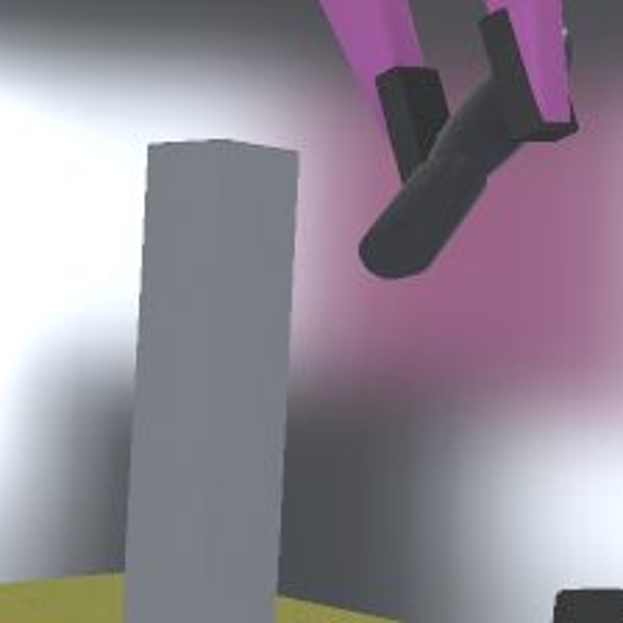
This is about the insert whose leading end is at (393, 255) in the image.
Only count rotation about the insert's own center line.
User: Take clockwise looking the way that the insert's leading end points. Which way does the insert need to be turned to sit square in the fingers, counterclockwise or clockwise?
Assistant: Clockwise
